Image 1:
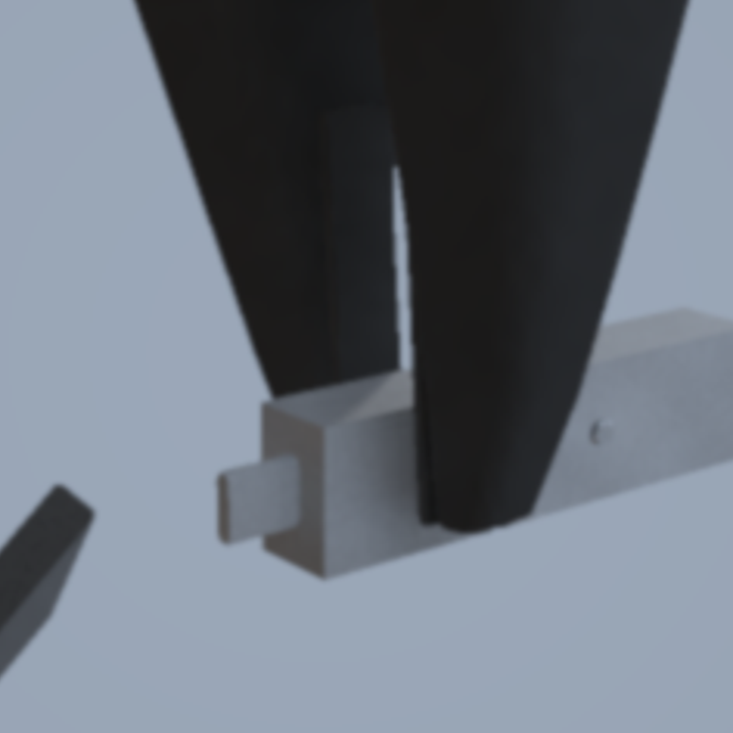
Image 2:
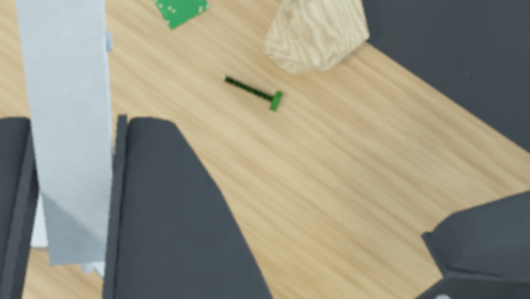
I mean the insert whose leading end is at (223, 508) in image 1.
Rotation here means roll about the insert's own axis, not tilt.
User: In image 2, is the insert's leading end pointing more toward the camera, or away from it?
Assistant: away
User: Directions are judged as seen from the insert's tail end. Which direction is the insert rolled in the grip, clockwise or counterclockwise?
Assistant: counterclockwise
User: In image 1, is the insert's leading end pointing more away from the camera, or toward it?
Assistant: toward
